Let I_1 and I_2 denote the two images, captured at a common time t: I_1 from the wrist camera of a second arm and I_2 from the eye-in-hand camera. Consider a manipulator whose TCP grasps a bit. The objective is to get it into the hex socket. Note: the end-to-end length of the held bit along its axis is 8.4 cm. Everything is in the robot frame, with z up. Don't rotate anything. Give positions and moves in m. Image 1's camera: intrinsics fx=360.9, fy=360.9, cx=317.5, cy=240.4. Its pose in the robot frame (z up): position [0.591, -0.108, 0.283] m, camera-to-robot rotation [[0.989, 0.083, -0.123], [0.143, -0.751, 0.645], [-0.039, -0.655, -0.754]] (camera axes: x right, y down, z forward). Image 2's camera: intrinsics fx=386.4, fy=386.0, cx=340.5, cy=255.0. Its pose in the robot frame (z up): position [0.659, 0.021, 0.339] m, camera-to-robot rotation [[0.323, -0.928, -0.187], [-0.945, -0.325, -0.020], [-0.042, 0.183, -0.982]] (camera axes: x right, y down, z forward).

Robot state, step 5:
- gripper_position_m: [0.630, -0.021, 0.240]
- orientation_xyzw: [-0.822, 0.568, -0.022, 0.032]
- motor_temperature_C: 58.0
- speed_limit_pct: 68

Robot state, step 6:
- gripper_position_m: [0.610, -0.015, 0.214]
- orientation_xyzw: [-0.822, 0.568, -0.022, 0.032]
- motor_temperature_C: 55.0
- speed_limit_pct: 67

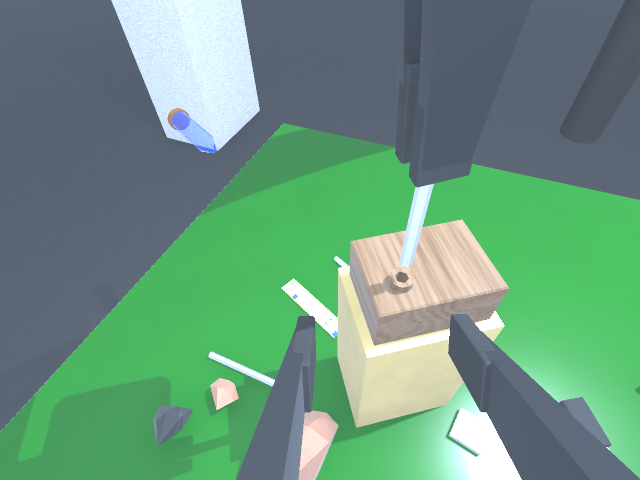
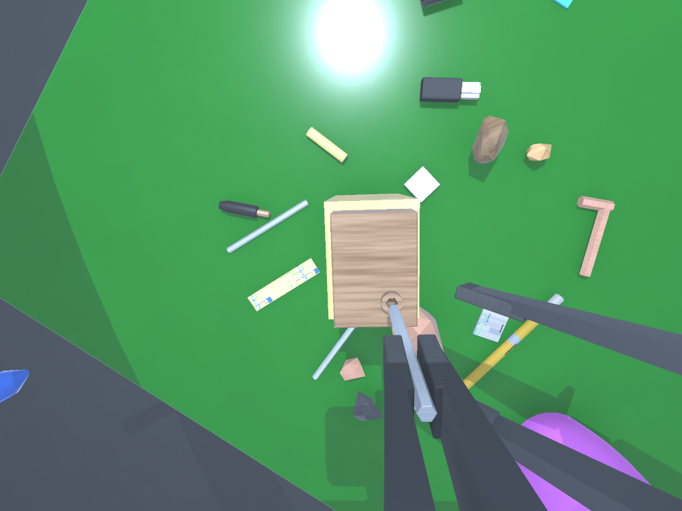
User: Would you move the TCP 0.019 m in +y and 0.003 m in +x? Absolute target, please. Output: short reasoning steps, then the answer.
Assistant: Now at [0.610, -0.015, 0.214]
Move by [0.003, 0.019, 0.000]
x: 0.610 + 0.003 = 0.613
y: -0.015 + 0.019 = 0.004
z: 0.214 + 0.000 = 0.214
=> [0.613, 0.004, 0.214]
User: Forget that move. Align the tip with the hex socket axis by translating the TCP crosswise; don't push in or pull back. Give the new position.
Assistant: [0.610, -0.015, 0.214]
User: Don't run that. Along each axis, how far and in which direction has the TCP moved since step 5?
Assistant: [-0.020, 0.006, -0.026]
